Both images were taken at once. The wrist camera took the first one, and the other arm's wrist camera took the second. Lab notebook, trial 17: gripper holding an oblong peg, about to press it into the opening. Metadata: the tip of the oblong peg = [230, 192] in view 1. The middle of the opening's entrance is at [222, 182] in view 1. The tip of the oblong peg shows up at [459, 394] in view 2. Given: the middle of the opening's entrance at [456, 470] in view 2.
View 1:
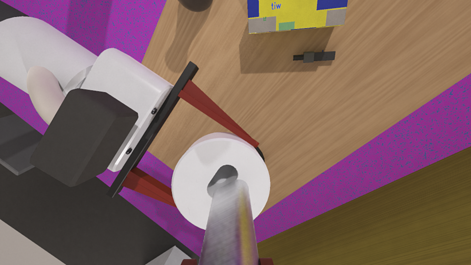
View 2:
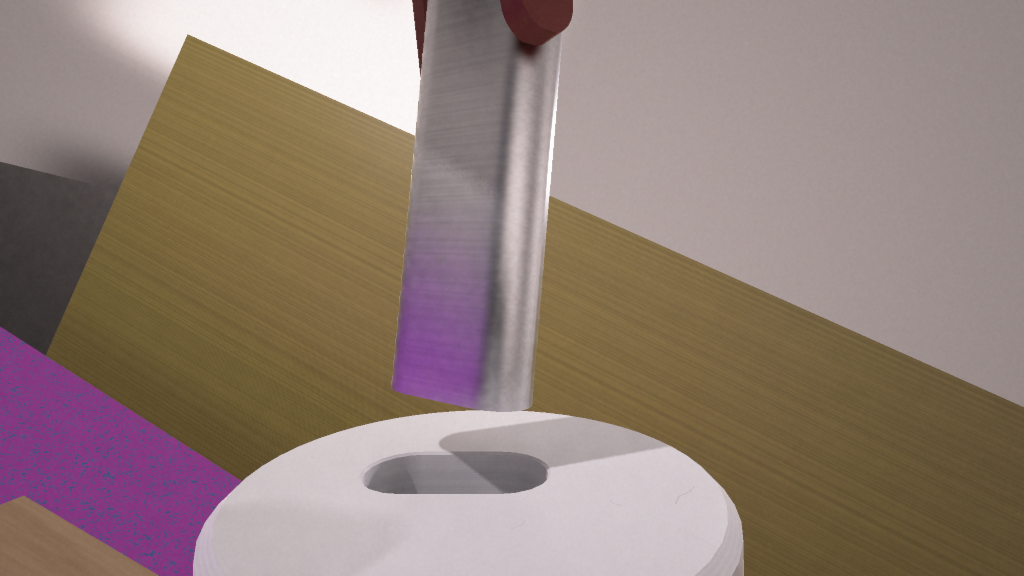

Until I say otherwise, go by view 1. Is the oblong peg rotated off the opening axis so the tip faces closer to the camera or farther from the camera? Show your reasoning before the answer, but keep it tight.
If it were straight, the oblong peg would be seen about 25° from end-on
It's seen about 29° from end-on
Its tail end leans 29 - 25 = 4° farther from the camera, so its tip points closer to the camera
Answer: closer

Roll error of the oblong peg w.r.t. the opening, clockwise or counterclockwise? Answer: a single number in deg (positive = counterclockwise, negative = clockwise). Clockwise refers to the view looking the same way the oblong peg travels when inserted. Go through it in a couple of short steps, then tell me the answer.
Across its tip, its midline runs from [214, 201] to [247, 184]
Matched to the opening, that would run from [220, 206] to [241, 178]
So it's rolled about 26° clockwise
Answer: -26

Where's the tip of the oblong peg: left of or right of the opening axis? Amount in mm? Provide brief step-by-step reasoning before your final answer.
Tip at [230, 192], opening at [222, 182]
Gap along the axis ≈ 9.6 mm
Pushed straight in, it lands at [230, 186]
Its miss has a component of 7.8 px right
Scale that way ≈ 1.46 px/mm
Offset = 7.8 / 1.46 = 5.3 mm
Answer: right, 5.3 mm

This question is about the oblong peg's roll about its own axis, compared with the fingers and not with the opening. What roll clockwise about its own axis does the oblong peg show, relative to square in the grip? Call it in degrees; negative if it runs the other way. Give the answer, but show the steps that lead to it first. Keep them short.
Across its tip, its midline runs from [214, 201] to [247, 184]
Square in the fingers, that would run from [211, 193] to [249, 192]
So it's rolled about 28° counterclockwise
Answer: -28

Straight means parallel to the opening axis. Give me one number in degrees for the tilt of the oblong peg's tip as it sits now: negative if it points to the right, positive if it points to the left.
-3°

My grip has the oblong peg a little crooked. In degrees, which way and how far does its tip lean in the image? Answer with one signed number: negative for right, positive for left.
-3°

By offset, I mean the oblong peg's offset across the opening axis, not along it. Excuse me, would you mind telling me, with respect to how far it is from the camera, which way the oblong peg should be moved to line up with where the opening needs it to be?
Nearer the camera

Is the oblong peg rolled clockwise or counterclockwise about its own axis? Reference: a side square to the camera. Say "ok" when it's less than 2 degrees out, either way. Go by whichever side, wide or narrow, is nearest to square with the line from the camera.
counterclockwise
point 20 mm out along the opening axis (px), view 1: [221, 195]
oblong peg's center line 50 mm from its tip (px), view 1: [227, 259]
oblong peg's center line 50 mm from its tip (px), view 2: [486, 91]
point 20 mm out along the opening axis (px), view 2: [457, 332]
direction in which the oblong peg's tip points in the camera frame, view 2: [-0.08, 1.00, -0.04]
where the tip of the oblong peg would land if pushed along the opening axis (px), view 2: [459, 454]
